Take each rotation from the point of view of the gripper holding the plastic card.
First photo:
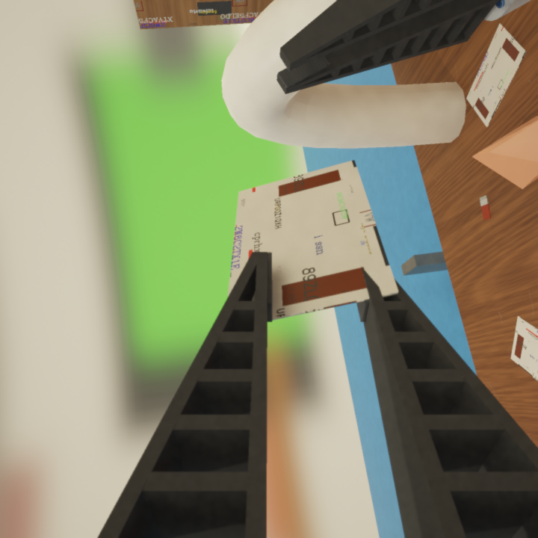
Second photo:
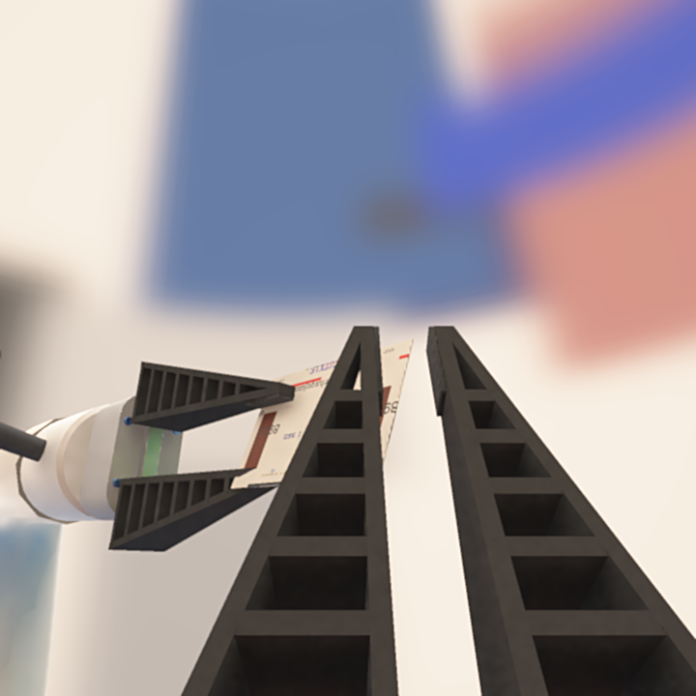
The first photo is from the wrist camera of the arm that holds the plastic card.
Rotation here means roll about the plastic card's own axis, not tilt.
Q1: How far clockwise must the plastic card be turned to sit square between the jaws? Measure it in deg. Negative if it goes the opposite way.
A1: 17.1
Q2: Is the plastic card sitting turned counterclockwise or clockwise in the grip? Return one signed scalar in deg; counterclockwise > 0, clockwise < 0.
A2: 17.1
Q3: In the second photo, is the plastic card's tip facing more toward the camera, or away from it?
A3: toward
